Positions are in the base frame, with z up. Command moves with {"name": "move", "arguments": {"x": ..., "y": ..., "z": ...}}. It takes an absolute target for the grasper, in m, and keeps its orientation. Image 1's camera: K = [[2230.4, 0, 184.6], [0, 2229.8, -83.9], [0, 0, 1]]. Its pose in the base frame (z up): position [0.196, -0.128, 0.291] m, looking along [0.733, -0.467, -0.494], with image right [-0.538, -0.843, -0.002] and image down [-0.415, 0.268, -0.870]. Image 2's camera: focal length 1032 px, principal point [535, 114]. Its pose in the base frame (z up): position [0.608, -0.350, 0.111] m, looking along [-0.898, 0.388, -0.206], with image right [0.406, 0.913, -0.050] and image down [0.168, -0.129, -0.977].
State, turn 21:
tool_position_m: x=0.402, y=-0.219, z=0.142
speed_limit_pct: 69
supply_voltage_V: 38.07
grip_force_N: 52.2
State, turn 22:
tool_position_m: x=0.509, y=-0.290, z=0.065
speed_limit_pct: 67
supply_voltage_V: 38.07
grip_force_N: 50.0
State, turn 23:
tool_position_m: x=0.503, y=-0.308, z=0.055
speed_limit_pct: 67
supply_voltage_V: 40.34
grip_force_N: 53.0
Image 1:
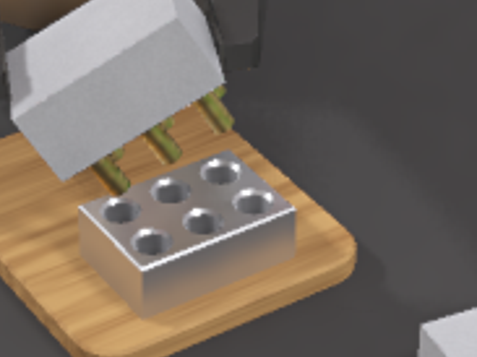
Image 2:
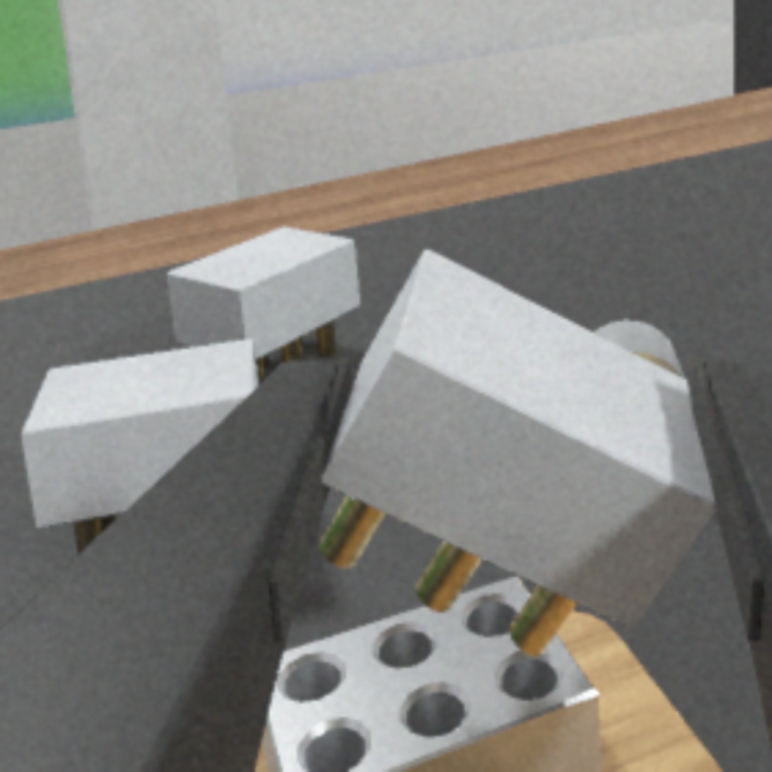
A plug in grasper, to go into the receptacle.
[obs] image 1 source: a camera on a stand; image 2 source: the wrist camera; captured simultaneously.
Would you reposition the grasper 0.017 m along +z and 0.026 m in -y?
{"name": "move", "arguments": {"x": 0.503, "y": -0.334, "z": 0.072}}
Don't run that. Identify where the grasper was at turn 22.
x=0.509, y=-0.290, z=0.065
